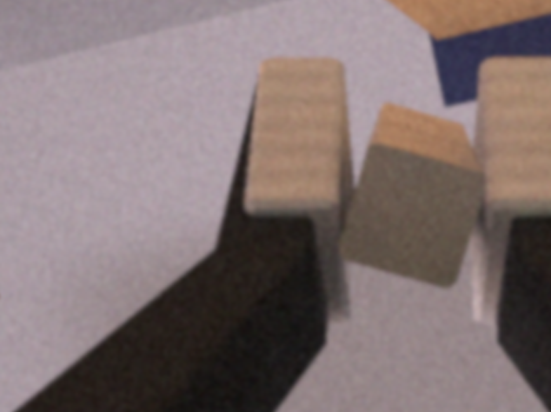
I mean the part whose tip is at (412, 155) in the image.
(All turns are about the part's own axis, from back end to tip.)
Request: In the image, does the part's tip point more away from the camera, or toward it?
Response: Away

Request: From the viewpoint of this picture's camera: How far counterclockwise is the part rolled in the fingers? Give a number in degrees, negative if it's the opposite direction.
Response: -16.4

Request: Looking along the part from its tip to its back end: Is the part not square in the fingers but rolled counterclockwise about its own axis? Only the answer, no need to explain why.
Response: Yes

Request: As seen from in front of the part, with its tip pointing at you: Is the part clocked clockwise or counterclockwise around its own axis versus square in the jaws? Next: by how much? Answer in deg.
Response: 16.4° counterclockwise
